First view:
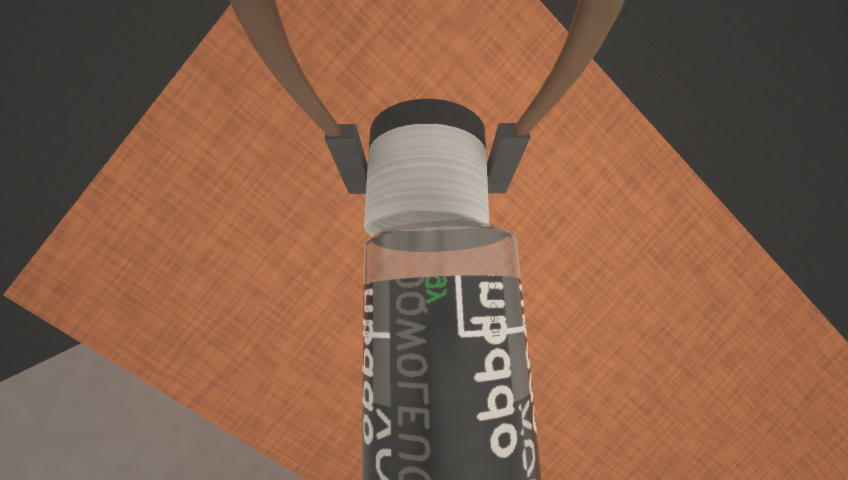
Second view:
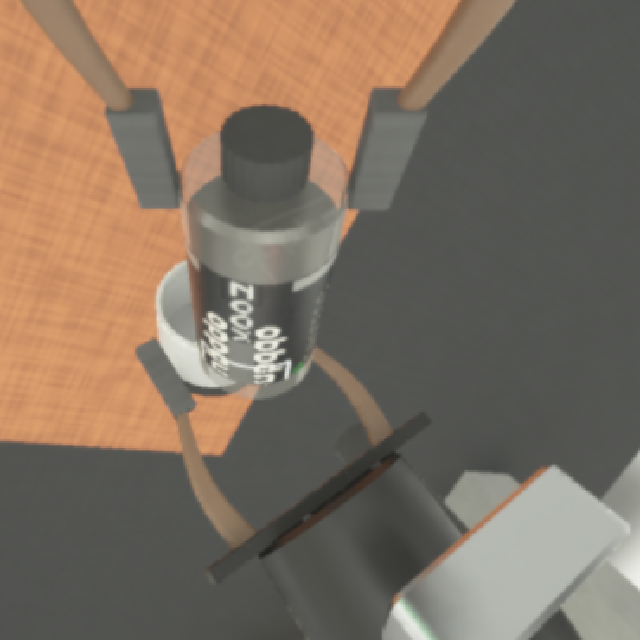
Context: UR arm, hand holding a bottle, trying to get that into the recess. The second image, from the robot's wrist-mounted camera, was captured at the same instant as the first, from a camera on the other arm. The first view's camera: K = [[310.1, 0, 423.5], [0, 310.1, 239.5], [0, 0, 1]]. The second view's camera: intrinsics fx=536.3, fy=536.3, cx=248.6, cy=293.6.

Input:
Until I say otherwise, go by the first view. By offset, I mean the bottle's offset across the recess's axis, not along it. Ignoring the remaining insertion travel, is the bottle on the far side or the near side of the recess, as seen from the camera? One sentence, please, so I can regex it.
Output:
It is on the near side.

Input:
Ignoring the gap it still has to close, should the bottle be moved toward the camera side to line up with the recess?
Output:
No

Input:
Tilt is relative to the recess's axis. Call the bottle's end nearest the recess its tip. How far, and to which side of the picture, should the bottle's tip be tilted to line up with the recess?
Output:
3° to the right

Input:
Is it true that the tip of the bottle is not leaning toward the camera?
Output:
No

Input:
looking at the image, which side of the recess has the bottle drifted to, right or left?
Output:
right

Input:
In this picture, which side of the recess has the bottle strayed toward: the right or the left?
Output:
It has strayed toward the right.
